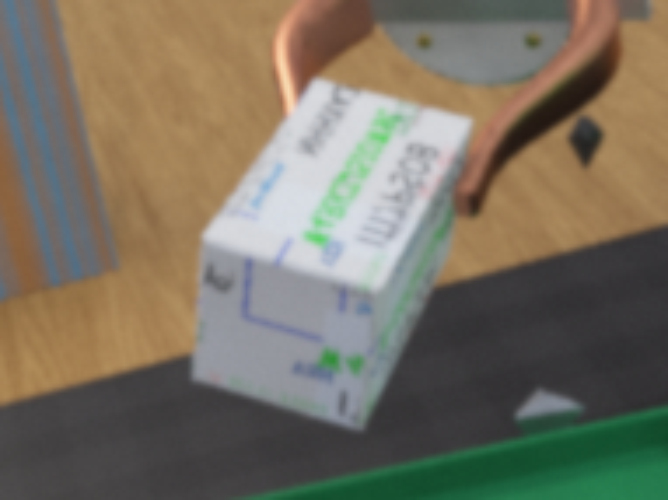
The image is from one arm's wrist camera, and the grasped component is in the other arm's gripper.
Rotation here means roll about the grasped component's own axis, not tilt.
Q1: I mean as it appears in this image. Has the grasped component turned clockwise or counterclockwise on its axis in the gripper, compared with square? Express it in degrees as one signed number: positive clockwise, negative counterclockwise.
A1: 15.8
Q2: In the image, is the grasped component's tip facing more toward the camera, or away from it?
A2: Toward
